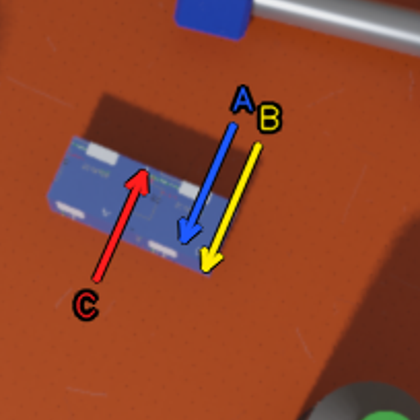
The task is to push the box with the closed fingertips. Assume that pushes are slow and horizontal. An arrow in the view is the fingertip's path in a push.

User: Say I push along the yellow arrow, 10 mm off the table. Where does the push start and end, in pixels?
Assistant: From (258, 145) to (205, 268)

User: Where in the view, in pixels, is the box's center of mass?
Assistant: (142, 207)

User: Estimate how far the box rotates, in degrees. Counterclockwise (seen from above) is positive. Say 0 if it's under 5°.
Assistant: -40
